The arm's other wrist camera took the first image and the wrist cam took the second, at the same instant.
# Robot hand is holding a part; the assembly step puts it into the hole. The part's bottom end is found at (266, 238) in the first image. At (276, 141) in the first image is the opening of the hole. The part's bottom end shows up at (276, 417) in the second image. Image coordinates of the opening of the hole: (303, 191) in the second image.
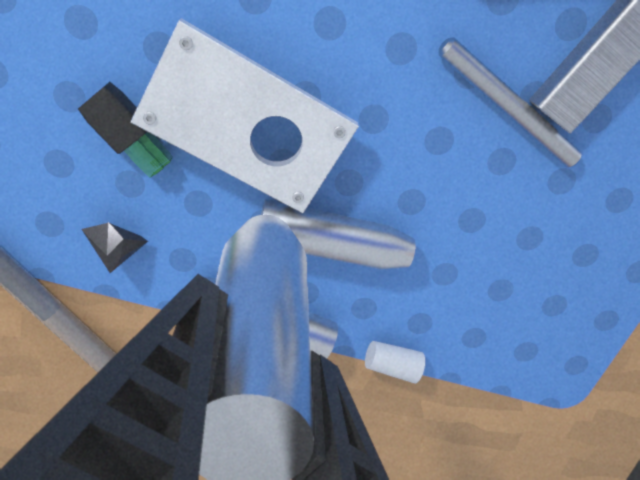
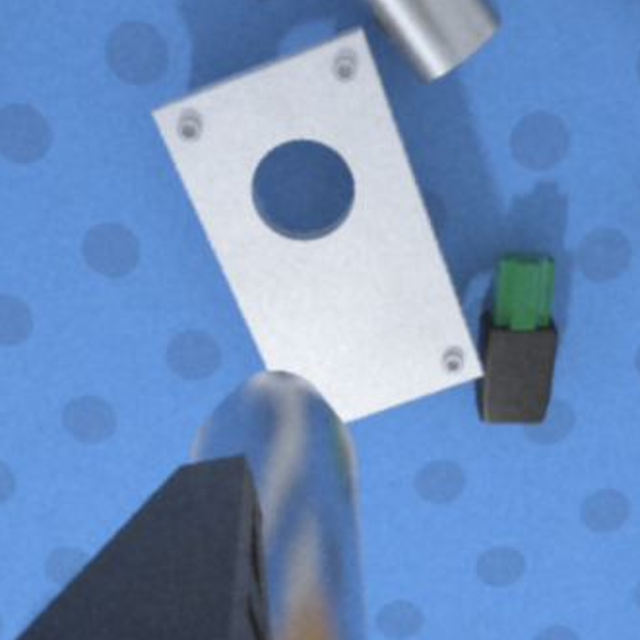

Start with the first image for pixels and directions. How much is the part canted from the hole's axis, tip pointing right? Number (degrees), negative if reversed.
0.0

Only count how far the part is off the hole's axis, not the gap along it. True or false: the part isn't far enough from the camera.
True

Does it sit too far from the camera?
No.
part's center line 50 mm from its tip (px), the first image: (254, 369)
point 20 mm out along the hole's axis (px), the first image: (274, 159)
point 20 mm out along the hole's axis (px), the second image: (302, 223)
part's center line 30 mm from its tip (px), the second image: (268, 547)
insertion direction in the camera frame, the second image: [-0.04, -0.46, 0.88]
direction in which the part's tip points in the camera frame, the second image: [-0.04, -0.46, 0.88]
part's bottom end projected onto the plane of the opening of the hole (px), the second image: (290, 209)
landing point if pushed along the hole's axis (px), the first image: (275, 130)

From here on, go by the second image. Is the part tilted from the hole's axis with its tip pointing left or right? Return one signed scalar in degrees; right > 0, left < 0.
0.0
